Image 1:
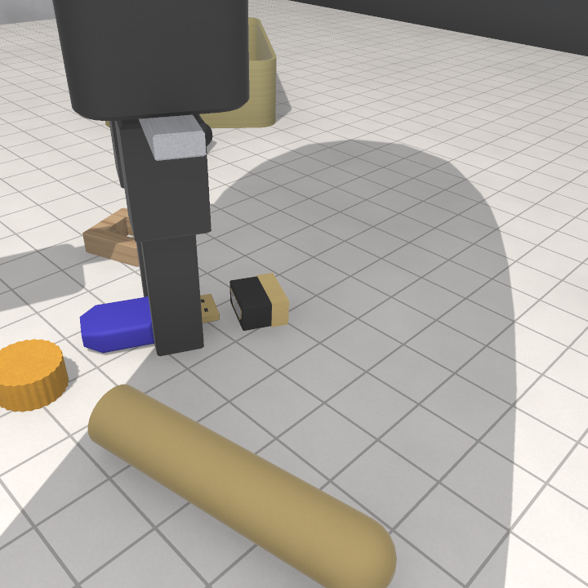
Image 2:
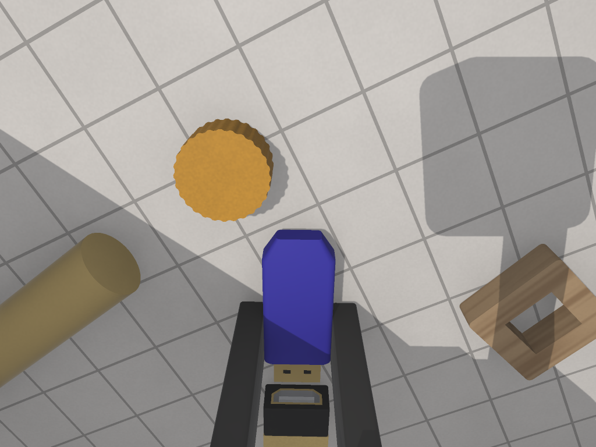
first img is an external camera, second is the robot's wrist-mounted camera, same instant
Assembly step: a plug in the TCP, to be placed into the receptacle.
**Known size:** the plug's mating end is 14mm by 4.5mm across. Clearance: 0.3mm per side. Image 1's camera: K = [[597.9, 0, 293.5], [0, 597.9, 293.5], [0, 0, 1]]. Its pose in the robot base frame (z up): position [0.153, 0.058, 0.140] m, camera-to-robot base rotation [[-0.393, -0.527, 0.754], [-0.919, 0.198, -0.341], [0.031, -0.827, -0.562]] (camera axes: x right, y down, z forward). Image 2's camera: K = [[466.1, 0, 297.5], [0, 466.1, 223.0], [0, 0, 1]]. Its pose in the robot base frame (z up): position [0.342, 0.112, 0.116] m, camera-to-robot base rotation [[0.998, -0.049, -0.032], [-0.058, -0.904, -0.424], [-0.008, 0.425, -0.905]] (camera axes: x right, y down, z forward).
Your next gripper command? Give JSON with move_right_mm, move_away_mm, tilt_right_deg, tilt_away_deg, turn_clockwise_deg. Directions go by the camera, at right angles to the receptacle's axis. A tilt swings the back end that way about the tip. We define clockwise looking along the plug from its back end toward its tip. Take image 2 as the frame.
{"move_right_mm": 0.0, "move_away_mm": 0.2, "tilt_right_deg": 0, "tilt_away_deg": 0, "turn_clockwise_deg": 0}
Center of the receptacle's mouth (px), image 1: (236, 305)
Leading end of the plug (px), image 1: (215, 308)
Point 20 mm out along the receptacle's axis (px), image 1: (184, 313)
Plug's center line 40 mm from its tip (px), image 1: (107, 327)
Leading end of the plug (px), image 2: (297, 377)
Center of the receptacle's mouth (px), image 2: (296, 396)
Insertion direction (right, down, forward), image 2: [-0.02, 0.90, 0.43]
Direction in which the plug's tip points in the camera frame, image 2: [-0.01, 0.91, 0.42]
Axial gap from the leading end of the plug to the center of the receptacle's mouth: 8.0 mm
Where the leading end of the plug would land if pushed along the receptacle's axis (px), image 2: (296, 396)
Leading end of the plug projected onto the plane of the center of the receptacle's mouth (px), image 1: (236, 304)
